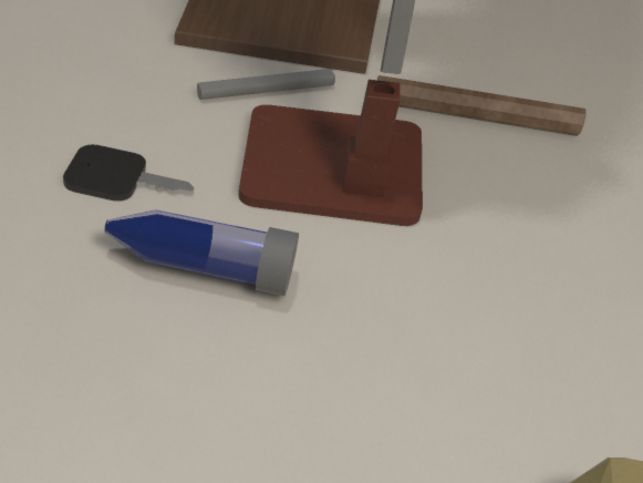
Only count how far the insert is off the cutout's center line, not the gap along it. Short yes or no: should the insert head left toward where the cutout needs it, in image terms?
Yes
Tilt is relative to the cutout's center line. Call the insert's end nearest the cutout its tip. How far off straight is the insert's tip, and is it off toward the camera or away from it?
9°, toward the camera
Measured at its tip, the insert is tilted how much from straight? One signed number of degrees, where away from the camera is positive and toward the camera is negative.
-9°
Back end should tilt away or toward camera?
toward
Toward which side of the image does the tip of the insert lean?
Right
